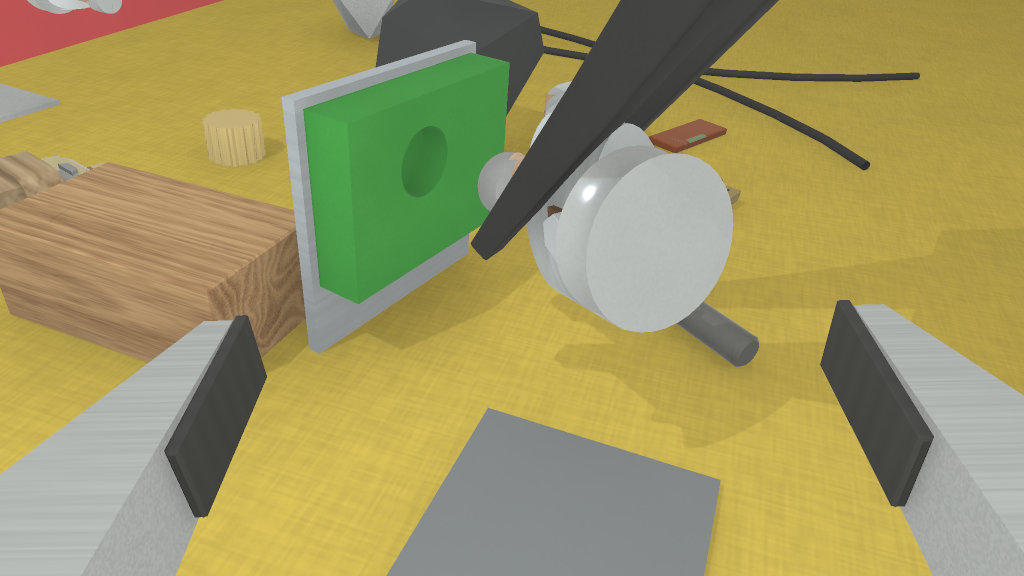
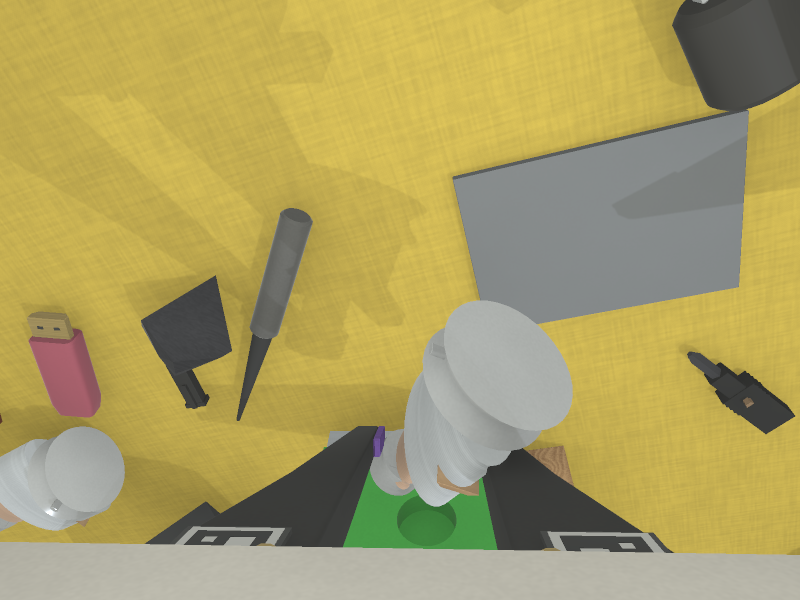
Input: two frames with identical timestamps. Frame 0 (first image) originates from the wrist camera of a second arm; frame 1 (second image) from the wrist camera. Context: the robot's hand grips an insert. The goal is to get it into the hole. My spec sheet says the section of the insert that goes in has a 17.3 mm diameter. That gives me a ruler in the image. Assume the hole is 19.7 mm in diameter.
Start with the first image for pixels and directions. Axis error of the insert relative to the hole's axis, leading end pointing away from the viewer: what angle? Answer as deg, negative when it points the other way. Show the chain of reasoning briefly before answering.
If it were straight, the insert would be seen about 61° from end-on
It's seen about 29° from end-on
Its rear end leans 61 - 29 = 32° toward the viewer, so its leading end points away from the viewer
Answer: 32

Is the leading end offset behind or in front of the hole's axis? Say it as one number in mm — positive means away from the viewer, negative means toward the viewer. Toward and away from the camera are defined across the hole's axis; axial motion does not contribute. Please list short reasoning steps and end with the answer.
The first image: leading end at (505, 183), hole at (425, 162)
The second image: leading end at (393, 469), hole at (426, 519)
Let g be the gap along the axis, d the offset away from the first image's camera, and s the offset downward in the first image
s ≈ -1.5 mm
In the first image it looks 22.0 mm out along the axis: 0.82 g + 0.57 d = 22.0
In the second image it looks -10.0 mm across the axis (right is positive): -0.85 d + 0.52 s = -10.0
Solving: g = 19.3 mm, d = 10.8 mm
Answer: 10.8
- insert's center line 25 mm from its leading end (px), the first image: (552, 202)
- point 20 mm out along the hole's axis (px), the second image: (425, 478)
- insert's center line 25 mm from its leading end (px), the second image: (429, 436)
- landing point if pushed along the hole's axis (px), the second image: (396, 508)
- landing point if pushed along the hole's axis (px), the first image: (448, 164)
